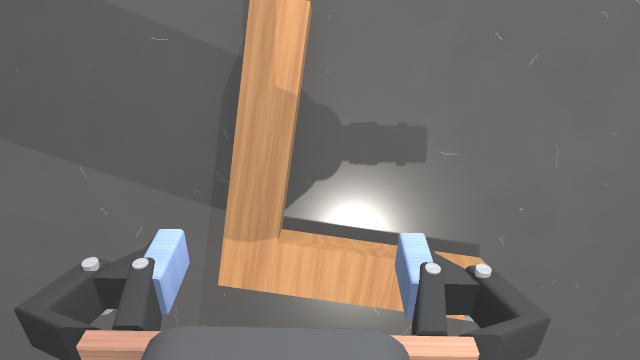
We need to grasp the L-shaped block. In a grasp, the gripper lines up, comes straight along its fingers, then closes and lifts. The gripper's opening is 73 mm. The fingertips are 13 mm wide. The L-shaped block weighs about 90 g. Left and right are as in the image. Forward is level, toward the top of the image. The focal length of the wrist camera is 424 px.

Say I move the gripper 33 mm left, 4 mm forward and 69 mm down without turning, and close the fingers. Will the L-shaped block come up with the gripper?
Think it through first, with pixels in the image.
Open fingertips: [164, 193] and [307, 195]
Their height above the table: 11 mm
Way in: clear.
The fingers overlap it by 15 mm from their tips.
Width at the pads: 27 mm
Once gripped, the pads press on it about 5° from head-on.
Weight: about 90 g
Center of mass: [316, 205]
The pads can hold that.
Answer: Yes.
